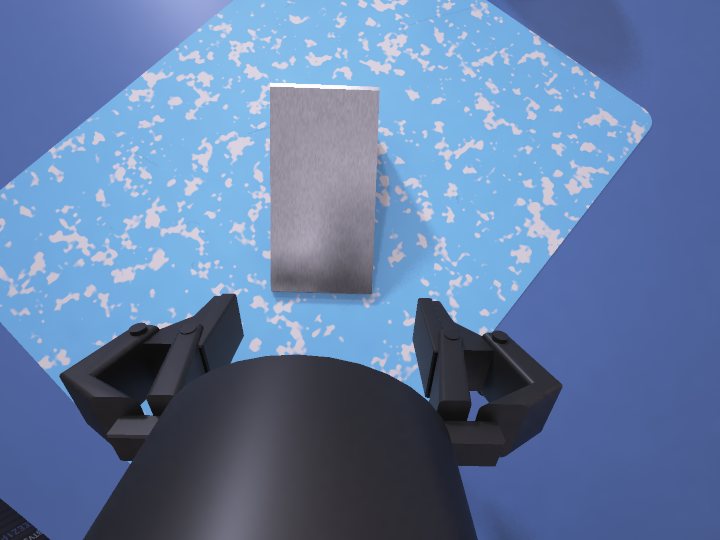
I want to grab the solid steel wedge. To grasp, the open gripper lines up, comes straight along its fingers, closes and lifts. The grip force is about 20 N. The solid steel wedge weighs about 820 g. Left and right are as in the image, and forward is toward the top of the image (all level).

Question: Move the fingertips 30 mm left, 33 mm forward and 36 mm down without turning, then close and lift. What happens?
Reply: A finger hits the solid steel wedge on the way in.

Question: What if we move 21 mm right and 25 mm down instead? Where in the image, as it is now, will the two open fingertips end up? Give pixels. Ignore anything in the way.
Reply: [305, 318] and [448, 322]
